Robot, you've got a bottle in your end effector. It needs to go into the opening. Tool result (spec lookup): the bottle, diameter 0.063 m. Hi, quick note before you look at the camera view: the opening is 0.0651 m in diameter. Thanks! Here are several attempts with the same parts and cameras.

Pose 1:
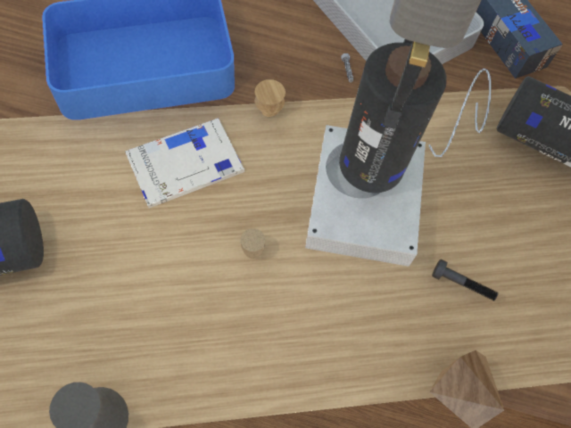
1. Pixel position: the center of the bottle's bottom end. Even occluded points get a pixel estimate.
[371, 164]

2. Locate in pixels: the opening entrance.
[358, 168]

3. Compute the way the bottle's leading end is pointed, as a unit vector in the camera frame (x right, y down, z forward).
[-0.06, 0.43, 0.90]

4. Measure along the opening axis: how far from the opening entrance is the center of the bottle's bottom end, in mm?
10.8 mm

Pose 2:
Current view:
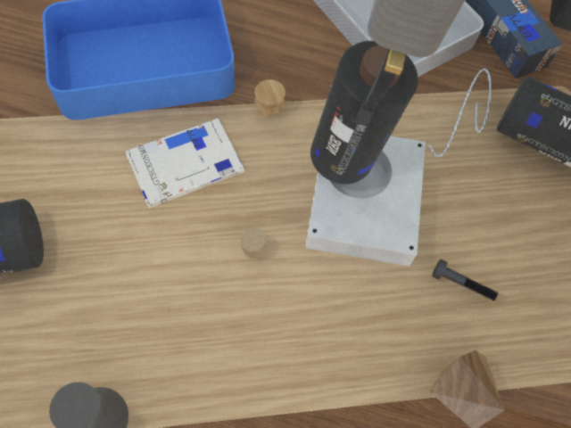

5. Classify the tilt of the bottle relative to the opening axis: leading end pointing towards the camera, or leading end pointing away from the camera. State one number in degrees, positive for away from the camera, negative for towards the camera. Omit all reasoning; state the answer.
2

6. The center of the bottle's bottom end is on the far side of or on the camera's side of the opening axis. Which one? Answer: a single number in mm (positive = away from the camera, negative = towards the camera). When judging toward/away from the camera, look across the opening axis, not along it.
6.8

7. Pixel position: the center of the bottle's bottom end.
[341, 155]

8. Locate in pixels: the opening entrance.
[358, 168]

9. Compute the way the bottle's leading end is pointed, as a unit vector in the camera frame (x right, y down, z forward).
[-0.13, 0.38, 0.91]

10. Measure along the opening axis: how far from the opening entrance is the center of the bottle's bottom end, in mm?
3.1 mm

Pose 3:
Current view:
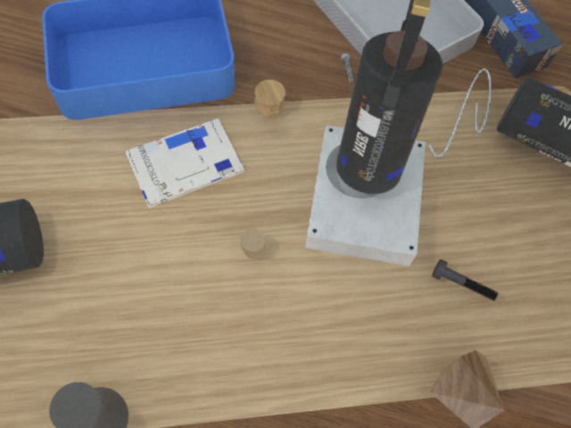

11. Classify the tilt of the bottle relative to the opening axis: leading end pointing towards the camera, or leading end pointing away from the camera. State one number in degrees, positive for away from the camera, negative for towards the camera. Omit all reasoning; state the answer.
-9

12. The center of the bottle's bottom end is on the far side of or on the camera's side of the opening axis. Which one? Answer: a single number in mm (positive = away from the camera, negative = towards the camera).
-3.3

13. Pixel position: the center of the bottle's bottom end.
[368, 169]

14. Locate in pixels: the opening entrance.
[358, 168]

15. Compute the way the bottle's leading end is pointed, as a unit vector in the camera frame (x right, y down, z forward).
[-0.08, 0.57, 0.82]

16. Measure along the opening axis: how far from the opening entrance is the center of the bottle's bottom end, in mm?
10.3 mm

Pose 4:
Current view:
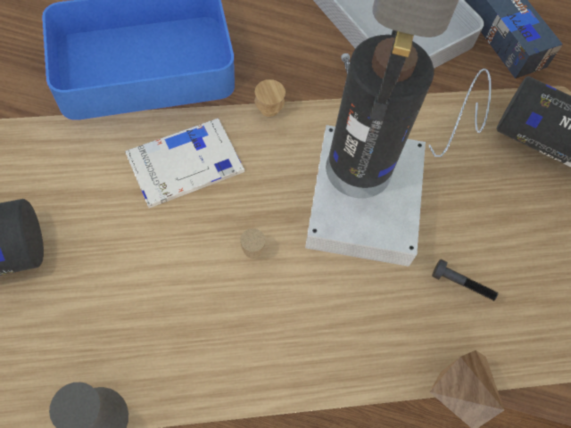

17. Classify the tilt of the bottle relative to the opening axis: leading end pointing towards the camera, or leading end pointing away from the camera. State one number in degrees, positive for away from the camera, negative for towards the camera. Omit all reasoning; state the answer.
0

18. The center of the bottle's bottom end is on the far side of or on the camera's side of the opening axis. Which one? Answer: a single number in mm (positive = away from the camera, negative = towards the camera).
0.0

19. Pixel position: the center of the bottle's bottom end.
[361, 159]

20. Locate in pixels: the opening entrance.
[358, 168]

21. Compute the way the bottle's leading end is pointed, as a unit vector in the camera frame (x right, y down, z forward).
[-0.05, 0.43, 0.90]

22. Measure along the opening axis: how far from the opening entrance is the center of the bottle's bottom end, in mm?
17.0 mm
